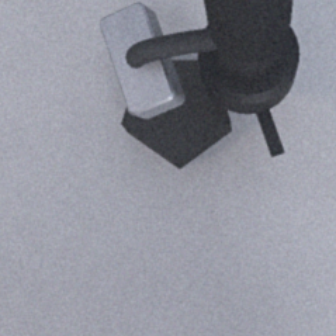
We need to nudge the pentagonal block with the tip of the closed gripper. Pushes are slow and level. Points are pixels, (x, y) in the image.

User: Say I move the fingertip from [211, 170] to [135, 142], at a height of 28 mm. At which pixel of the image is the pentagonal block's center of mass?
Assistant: [177, 110]

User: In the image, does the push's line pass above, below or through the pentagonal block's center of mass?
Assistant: Below it

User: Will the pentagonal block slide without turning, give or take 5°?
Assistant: No.
